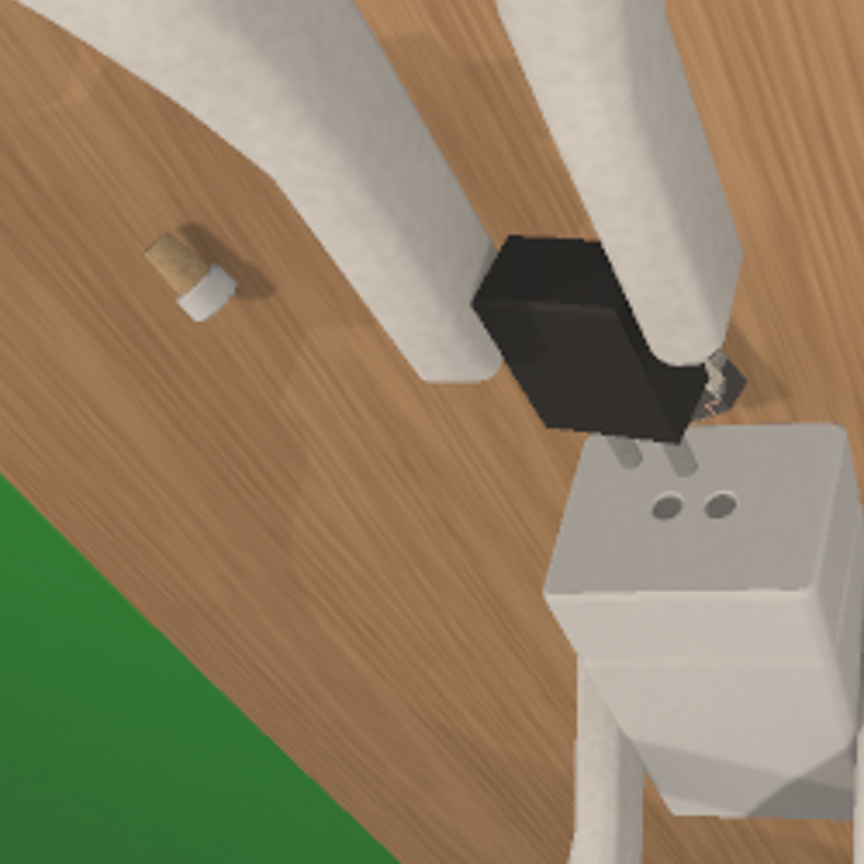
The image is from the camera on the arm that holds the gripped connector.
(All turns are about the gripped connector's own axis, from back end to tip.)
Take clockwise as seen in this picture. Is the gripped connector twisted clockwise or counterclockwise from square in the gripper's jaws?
Clockwise
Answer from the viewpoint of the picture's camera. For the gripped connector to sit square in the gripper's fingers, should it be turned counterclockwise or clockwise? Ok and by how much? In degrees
12° counterclockwise
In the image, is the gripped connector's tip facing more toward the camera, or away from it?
Away
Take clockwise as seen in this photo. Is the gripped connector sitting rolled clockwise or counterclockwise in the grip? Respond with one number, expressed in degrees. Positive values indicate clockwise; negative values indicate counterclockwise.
12
